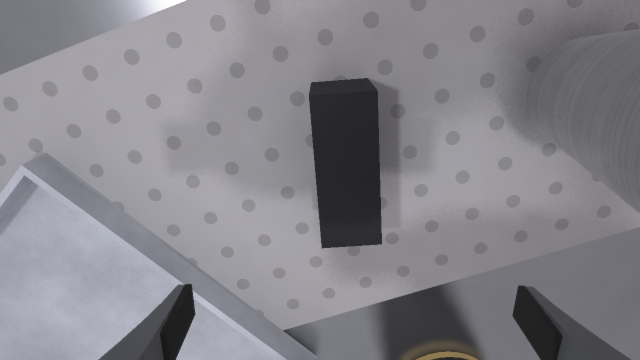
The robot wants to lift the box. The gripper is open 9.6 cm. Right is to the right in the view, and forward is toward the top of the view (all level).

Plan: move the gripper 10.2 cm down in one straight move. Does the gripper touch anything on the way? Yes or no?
No

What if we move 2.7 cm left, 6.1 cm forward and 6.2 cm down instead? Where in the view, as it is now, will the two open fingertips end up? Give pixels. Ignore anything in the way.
[152, 68] and [400, 69]

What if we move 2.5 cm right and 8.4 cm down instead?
[294, 192] and [492, 193]

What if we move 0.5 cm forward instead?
[192, 284] and [517, 286]

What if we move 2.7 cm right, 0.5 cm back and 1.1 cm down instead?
[286, 292] and [578, 293]

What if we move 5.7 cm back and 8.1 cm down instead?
[248, 295] and [431, 296]
